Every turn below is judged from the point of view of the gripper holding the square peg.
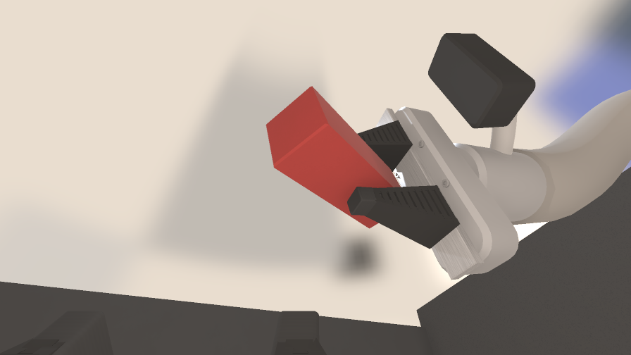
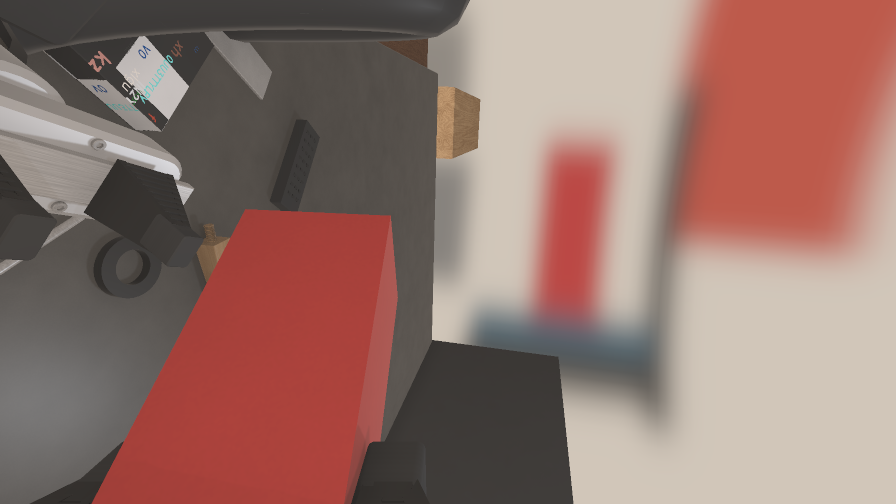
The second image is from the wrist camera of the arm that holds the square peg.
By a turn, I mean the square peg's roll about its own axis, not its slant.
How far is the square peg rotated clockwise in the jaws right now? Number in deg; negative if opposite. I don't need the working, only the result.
3
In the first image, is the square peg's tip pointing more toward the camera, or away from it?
Toward
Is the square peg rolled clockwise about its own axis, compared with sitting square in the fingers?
Yes
